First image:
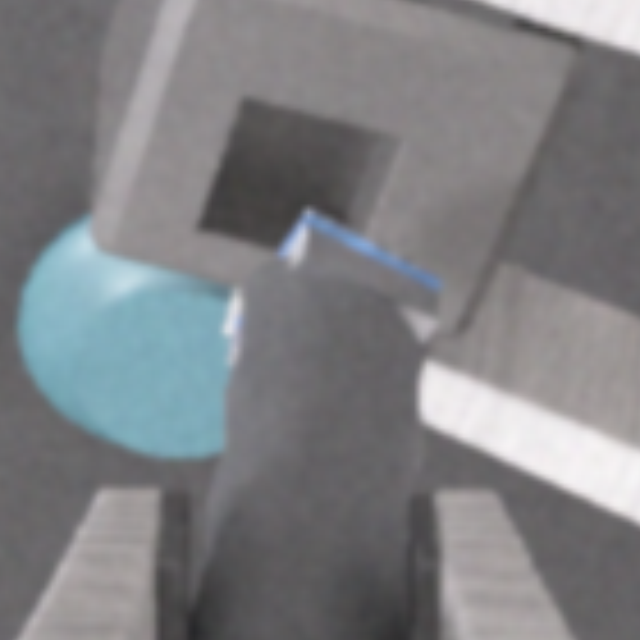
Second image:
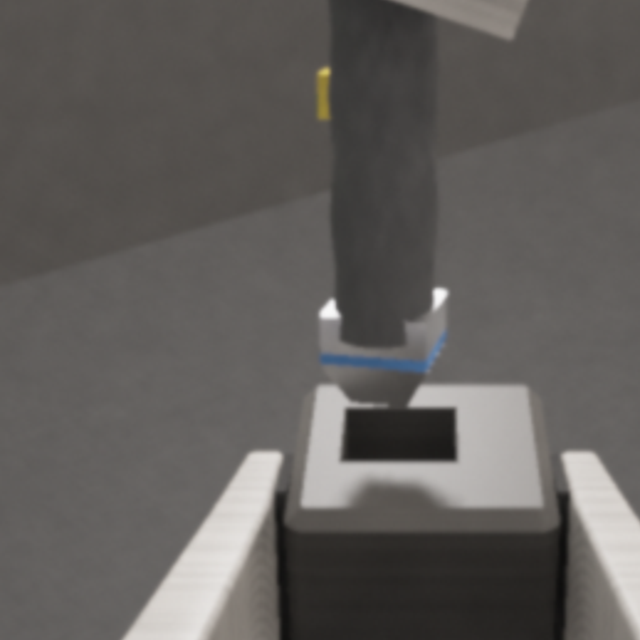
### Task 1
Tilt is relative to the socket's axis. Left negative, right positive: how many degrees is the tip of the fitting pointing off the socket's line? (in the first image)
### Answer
5°
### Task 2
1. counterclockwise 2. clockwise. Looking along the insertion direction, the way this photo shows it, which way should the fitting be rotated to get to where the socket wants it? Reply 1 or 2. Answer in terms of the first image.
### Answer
1
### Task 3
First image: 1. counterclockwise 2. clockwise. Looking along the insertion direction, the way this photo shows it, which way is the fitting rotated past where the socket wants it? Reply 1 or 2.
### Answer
2
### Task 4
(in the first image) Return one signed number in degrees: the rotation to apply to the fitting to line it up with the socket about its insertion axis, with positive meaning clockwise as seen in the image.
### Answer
-12
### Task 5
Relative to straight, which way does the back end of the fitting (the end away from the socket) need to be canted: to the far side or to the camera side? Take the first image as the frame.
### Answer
Far side
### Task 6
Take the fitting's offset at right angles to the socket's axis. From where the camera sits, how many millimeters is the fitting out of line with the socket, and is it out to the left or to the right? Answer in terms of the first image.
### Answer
3 mm, to the right
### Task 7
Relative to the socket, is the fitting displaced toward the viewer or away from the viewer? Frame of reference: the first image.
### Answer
Away from the viewer
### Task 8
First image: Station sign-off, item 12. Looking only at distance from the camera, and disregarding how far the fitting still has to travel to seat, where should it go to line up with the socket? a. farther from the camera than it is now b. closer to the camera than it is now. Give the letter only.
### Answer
b
